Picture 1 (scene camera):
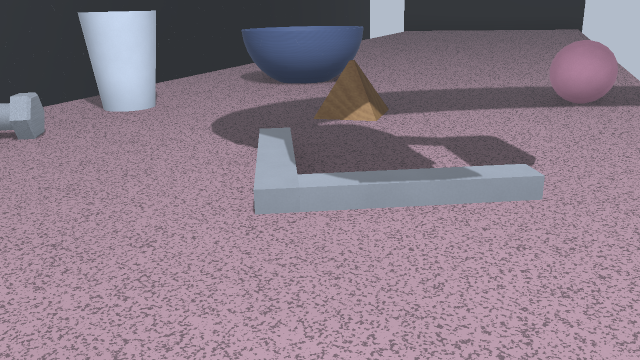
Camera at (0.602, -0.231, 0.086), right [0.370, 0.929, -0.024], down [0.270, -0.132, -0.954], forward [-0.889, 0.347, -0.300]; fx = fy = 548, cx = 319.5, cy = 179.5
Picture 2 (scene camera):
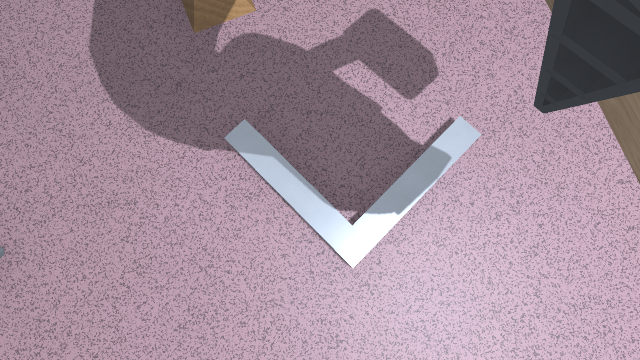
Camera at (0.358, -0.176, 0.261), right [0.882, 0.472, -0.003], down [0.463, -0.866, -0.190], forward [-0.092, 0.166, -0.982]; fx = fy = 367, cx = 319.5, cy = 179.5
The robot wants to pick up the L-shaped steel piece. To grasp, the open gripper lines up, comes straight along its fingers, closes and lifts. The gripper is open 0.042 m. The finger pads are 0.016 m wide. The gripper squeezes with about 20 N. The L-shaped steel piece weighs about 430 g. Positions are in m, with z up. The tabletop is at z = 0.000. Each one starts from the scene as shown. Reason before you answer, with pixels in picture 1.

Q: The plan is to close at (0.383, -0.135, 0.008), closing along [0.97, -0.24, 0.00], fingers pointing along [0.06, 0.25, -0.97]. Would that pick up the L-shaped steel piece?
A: Open fingertips: (334, 171) and (349, 199)
Their height above the table: 0.008 m
Way in: clear.
The fingers overlap it by 0.005 m from their tips.
Width at the pads: 0.020 m
Once gripped, the pads press on it head-on.
Weight: about 430 g
Center of mass: (336, 172)
The pads can hold that.
Answer: Yes.

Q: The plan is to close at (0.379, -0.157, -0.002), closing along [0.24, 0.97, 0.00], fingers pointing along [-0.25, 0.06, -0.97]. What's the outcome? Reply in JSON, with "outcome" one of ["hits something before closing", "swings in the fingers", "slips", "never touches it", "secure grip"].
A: Open fingertips: (247, 214) and (339, 207)
Their height above the table: -0.002 m
Way in: a finger hits the L-shaped steel piece at (352, 185).
Answer: {"outcome": "hits something before closing"}
